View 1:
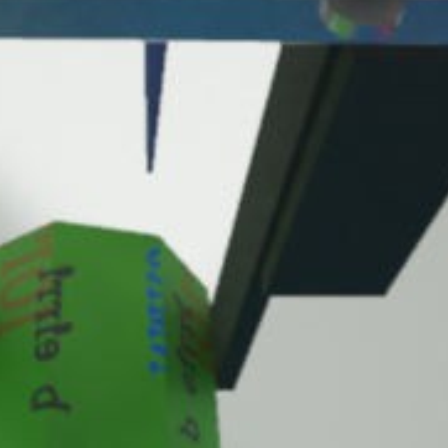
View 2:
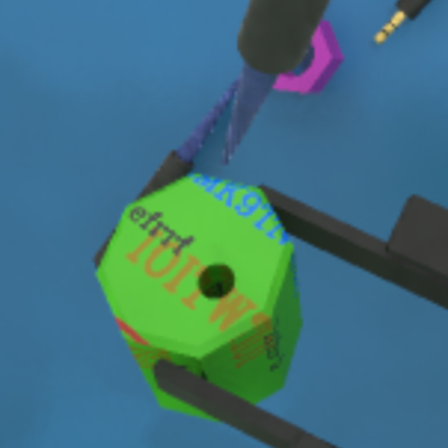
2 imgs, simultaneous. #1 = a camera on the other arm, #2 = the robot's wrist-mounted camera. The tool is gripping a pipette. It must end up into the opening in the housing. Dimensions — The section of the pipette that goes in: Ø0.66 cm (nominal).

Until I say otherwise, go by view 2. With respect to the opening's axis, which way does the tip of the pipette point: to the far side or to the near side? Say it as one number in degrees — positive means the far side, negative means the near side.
9

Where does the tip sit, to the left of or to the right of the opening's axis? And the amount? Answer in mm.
right, 6 mm

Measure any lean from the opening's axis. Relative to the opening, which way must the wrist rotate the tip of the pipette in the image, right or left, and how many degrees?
Right, 13 degrees

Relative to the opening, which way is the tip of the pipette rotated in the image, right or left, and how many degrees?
Left, 13 degrees

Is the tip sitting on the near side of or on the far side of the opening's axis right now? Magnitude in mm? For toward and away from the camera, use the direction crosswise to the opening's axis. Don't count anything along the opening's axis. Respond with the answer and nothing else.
far side, 12 mm

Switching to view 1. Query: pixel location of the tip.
(149, 172)

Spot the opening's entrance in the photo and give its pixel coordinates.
(67, 269)

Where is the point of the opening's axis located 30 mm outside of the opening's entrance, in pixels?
(72, 124)

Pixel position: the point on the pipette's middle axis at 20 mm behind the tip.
(154, 66)

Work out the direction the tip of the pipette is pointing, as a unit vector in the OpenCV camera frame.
[-0.05, 0.97, -0.24]

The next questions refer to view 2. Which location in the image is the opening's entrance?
(216, 281)

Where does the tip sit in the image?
(224, 162)

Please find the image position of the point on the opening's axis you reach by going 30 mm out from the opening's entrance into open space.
(196, 210)

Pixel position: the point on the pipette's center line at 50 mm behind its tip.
(281, 19)

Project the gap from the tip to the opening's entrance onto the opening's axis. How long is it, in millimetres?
23 mm

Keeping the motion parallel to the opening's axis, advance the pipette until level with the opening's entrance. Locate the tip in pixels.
(236, 217)

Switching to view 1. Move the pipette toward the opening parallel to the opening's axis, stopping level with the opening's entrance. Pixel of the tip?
(153, 283)

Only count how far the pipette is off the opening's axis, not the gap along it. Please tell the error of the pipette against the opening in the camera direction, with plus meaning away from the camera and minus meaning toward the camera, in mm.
+3 mm

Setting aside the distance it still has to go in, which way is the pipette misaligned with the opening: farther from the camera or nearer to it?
Farther
